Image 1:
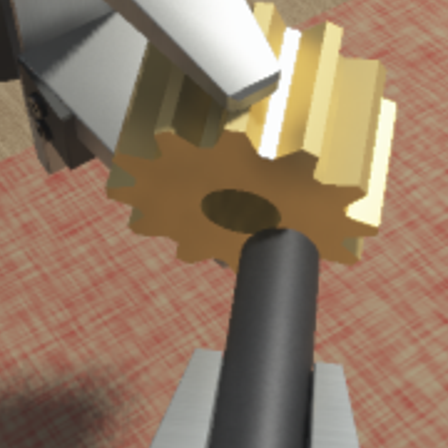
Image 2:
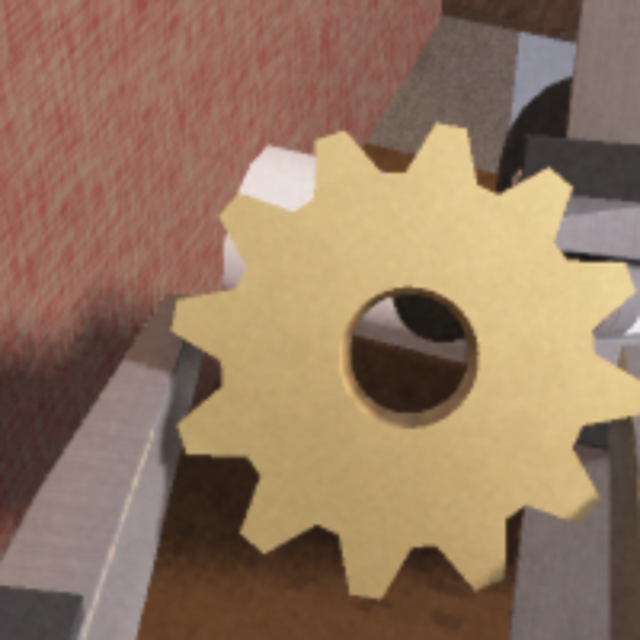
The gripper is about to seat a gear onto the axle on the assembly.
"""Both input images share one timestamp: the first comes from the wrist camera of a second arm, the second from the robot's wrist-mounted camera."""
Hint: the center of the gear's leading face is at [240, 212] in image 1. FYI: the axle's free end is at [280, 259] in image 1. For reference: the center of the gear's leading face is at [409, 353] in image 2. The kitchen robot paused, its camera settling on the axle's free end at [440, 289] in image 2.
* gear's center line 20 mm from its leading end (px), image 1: [263, 108]
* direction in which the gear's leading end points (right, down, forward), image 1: [-0.16, 0.84, -0.51]
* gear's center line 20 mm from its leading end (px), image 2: [409, 356]
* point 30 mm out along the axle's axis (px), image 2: [322, 286]
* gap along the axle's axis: 9.1 mm
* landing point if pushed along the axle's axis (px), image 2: [440, 350]
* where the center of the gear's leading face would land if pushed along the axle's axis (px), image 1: [234, 249]

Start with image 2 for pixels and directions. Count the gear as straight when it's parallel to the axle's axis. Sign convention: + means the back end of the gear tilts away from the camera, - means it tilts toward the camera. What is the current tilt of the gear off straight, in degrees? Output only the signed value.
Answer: -22
